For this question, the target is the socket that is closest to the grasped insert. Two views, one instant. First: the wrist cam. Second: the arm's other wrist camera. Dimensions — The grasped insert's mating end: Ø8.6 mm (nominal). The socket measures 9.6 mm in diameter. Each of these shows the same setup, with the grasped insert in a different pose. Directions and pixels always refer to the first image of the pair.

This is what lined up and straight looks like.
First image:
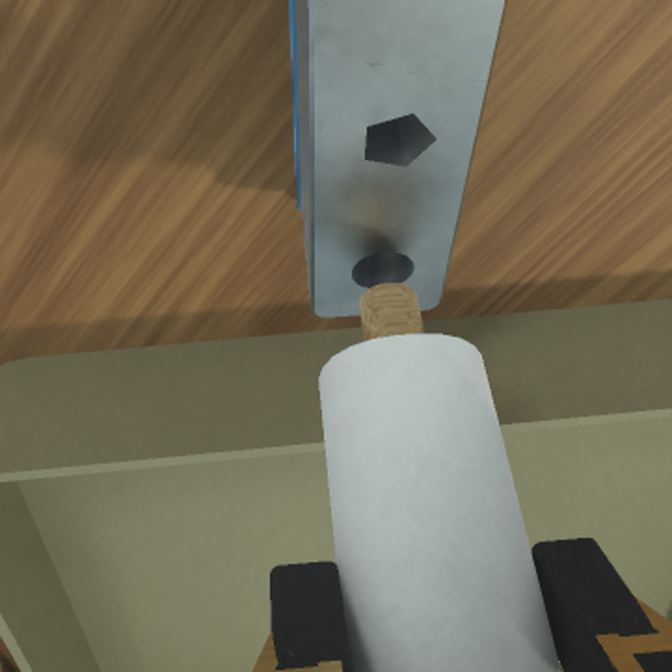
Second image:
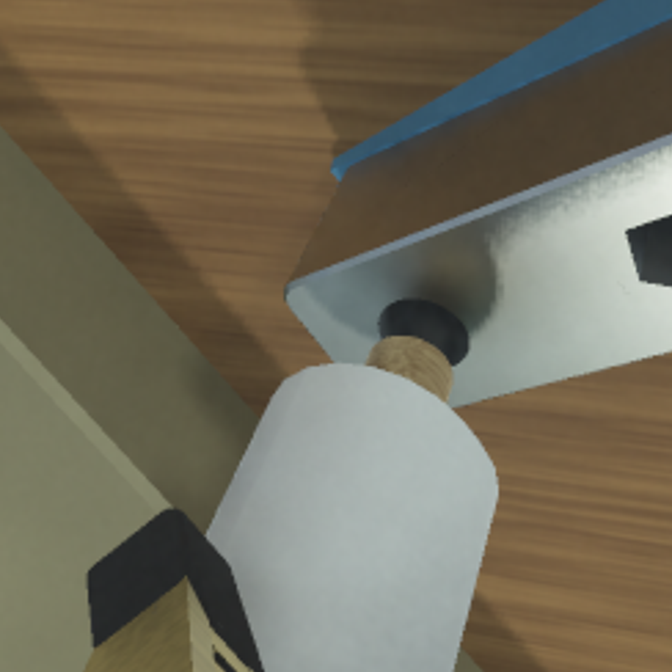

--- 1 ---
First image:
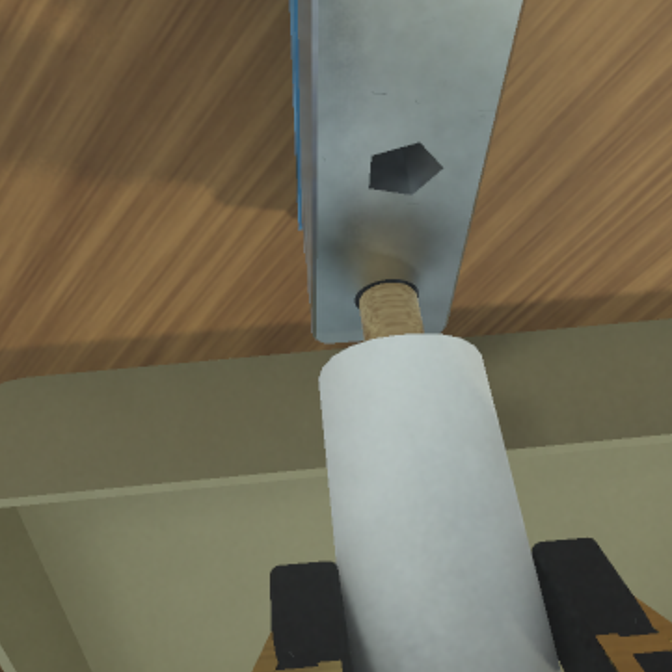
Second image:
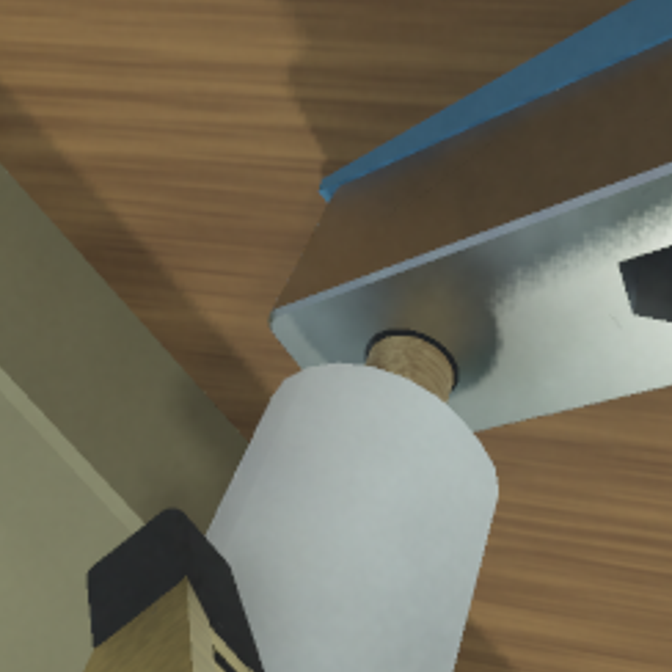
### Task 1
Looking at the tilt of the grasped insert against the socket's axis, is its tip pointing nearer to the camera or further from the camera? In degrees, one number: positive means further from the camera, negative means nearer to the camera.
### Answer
0
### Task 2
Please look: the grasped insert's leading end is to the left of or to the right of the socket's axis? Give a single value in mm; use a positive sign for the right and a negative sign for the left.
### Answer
0.1
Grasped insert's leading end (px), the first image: (387, 298)
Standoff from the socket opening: 0.2 mm
